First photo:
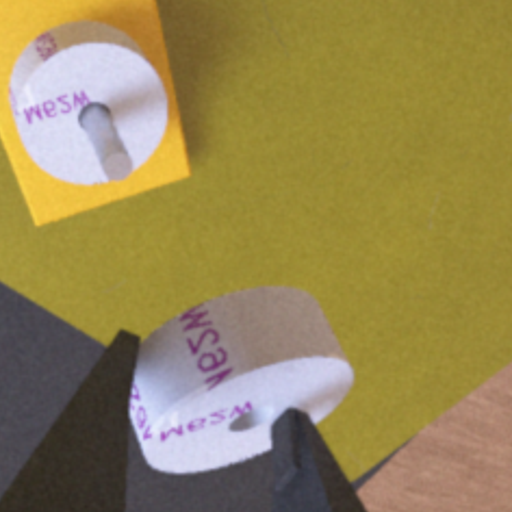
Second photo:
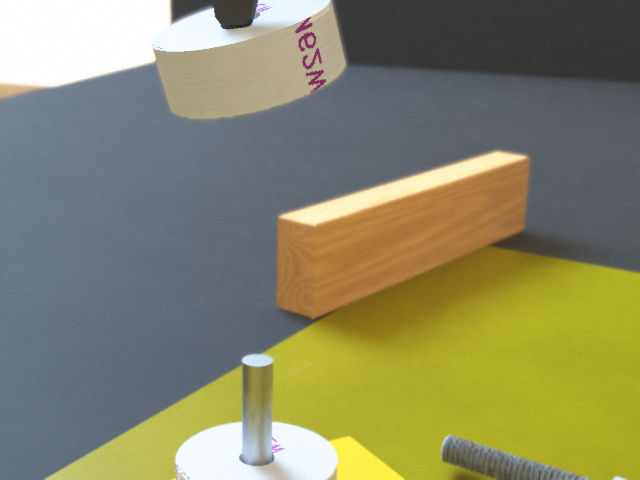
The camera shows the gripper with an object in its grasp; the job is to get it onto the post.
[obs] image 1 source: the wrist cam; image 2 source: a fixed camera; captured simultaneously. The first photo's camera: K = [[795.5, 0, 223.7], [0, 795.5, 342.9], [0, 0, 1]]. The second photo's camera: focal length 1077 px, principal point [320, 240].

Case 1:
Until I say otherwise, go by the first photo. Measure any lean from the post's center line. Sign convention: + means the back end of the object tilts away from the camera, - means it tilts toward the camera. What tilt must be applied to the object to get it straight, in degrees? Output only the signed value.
-17
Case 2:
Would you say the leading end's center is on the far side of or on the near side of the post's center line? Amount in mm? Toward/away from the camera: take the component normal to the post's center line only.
2.3 mm to the far side
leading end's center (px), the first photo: [221, 350]
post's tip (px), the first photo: [118, 167]
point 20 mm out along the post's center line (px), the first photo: [140, 213]
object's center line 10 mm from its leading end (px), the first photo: [242, 398]
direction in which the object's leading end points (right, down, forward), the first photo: [-0.36, -0.82, 0.44]
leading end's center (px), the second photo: [257, 84]
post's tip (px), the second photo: [257, 360]
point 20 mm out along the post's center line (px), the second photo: [258, 278]
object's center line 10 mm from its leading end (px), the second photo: [245, 39]
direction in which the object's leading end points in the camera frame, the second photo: [0.23, 0.88, 0.41]
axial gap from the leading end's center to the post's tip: 64.3 mm
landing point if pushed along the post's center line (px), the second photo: [255, 365]
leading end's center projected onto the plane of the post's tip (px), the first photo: [131, 170]
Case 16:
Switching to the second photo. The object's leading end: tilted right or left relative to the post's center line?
right
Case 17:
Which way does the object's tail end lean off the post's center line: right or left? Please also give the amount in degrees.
15 degrees left
